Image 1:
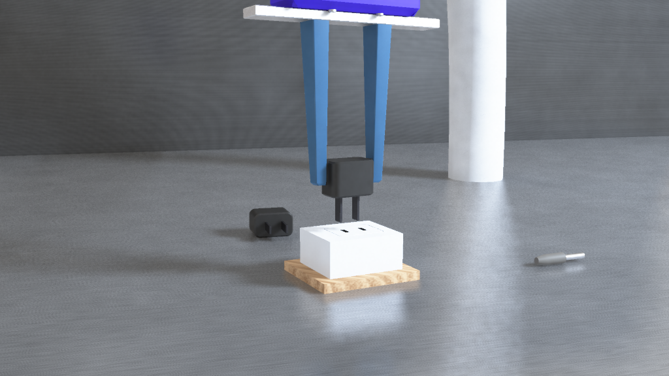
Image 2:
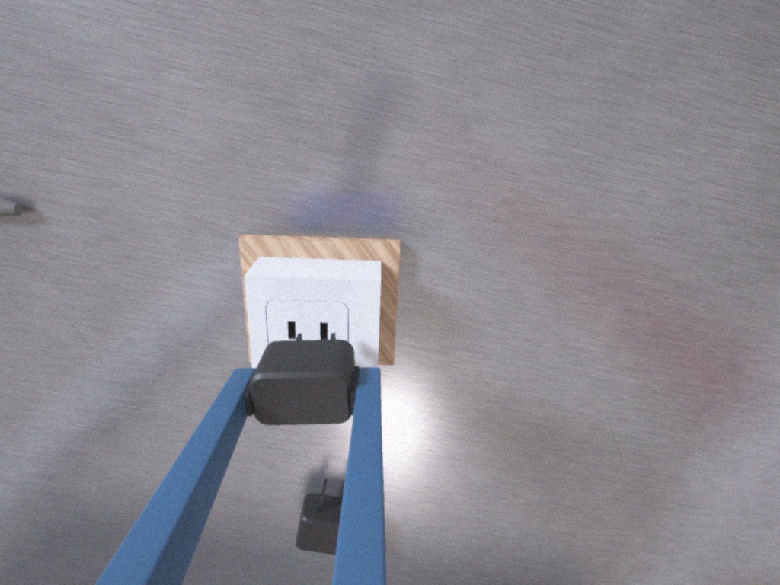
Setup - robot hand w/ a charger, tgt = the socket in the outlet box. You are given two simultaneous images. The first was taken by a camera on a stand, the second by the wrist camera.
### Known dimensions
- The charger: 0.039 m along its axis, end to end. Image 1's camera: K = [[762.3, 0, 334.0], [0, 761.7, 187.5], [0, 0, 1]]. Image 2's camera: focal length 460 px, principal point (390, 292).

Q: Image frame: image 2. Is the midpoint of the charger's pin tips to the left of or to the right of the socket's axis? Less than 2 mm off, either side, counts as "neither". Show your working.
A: Tip at (317, 339), socket at (307, 330)
Gap along the axis ≈ 6.5 mm
Pushed straight in, it lands at (319, 332)
Its miss has a component of 11.5 px right
Scale that way ≈ 2.54 px/mm
Offset = 11.5 / 2.54 = 4.5 mm
=> Right
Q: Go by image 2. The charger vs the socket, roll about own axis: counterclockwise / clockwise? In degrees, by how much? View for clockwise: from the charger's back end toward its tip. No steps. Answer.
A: Counterclockwise, 3°
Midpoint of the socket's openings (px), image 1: (353, 230)
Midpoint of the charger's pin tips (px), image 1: (347, 220)
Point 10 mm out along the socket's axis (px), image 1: (353, 214)
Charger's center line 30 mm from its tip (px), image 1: (347, 174)
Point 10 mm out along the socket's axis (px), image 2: (304, 343)
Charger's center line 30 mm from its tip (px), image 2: (305, 383)
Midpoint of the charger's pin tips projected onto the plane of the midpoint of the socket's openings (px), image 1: (347, 230)
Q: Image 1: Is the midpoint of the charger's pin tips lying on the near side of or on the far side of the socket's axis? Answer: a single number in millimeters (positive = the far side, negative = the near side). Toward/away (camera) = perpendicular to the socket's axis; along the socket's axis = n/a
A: -1.8
